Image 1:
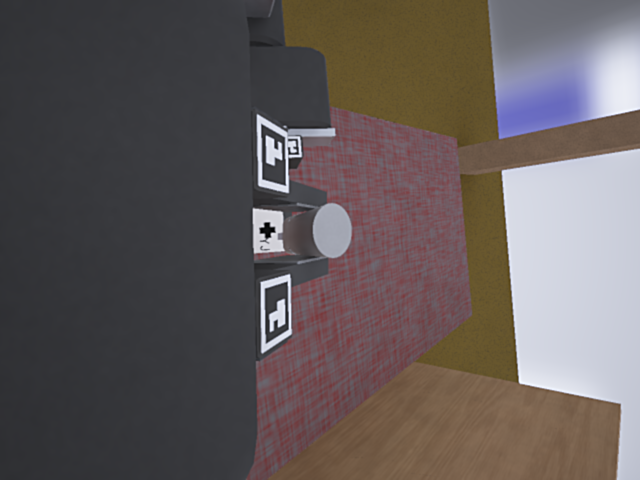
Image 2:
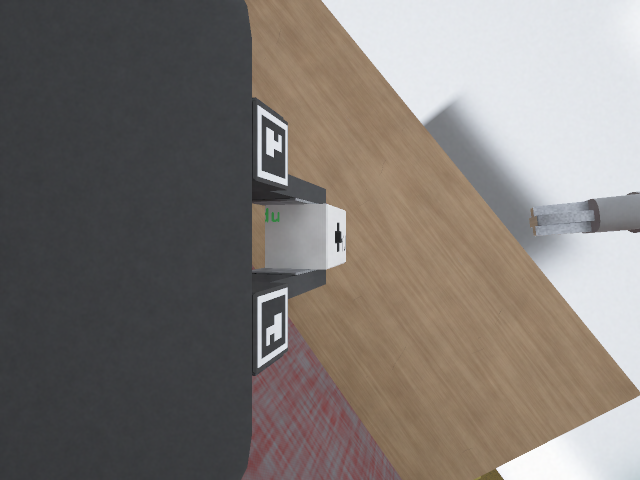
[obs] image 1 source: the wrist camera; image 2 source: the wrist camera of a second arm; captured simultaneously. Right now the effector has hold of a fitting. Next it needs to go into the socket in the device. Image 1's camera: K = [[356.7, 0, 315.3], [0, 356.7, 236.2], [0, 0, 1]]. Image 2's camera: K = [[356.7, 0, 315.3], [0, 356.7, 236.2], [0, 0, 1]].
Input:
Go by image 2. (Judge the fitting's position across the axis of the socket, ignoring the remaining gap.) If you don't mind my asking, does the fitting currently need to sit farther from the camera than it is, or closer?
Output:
closer
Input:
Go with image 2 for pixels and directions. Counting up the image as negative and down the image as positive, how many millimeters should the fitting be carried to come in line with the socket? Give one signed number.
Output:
+5 mm
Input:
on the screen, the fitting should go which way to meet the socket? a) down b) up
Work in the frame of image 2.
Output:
a
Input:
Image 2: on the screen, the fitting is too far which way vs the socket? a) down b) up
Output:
b
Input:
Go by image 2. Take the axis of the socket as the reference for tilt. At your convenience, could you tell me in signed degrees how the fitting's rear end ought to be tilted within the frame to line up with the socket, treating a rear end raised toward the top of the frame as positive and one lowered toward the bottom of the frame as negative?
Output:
-5°
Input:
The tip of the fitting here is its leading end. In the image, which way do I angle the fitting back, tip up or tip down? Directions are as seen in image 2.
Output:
Tip up
